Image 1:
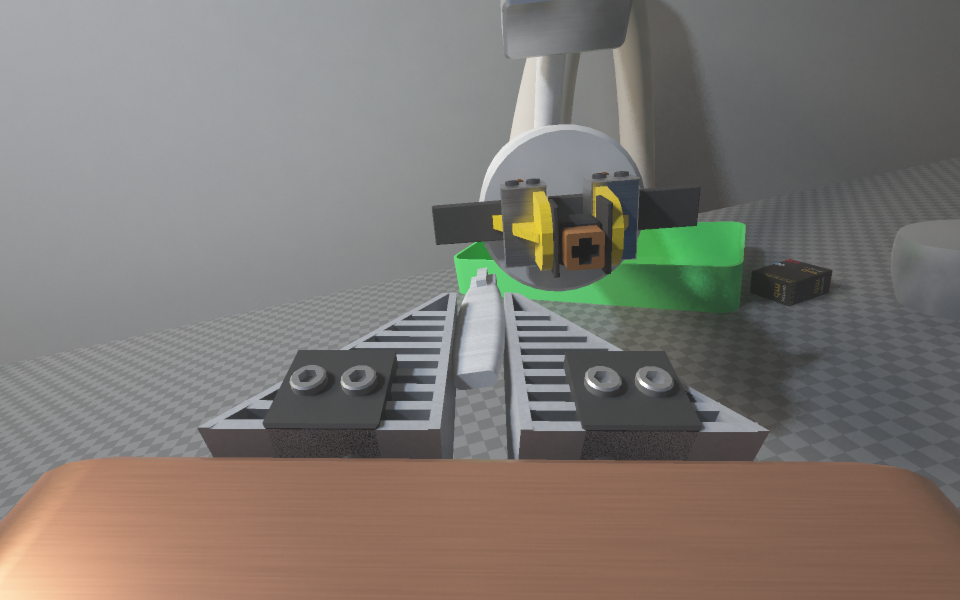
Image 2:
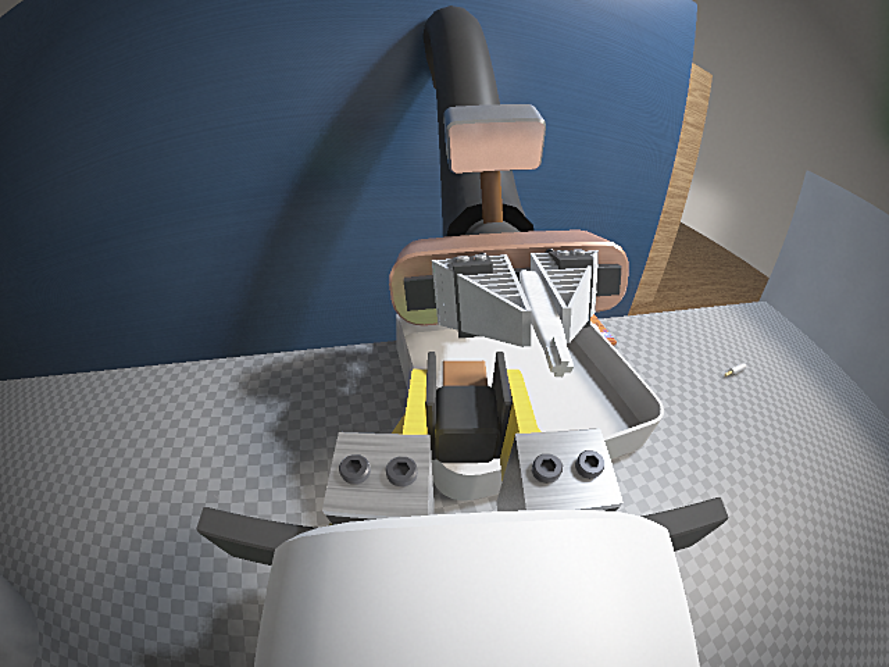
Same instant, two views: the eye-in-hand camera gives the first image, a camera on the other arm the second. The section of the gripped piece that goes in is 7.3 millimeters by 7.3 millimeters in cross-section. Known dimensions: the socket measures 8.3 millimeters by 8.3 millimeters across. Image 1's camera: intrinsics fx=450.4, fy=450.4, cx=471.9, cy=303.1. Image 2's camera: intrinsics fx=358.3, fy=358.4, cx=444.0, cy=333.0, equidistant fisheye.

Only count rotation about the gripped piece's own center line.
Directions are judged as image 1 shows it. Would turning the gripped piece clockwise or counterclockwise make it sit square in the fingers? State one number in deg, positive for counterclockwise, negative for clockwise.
-10
